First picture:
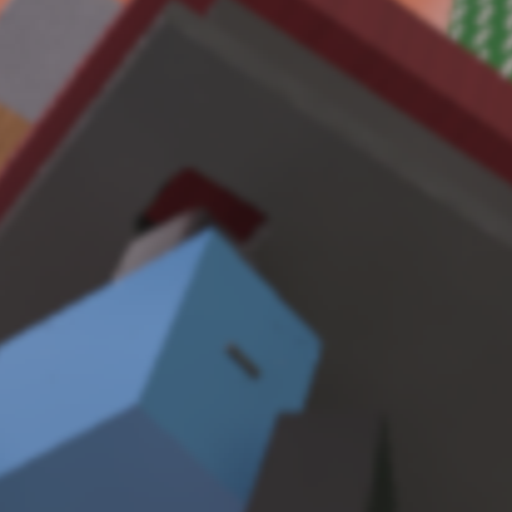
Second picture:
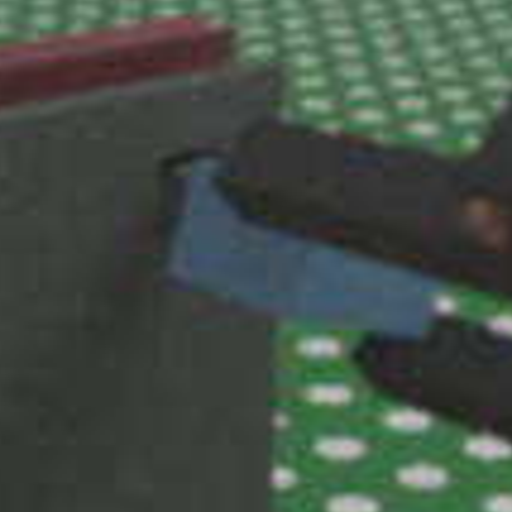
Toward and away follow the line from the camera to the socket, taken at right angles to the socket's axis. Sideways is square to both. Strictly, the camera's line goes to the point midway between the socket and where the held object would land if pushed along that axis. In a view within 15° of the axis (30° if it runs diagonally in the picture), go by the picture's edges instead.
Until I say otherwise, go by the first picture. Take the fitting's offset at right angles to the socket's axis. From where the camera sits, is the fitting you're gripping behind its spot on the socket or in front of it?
Behind
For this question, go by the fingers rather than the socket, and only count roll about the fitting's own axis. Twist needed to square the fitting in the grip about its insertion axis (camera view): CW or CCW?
CW
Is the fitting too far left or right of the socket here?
right
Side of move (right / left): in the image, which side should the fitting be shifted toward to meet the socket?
Left
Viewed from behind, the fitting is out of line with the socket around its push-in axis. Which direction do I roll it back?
Counterclockwise
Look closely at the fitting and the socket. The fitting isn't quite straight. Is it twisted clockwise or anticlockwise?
clockwise
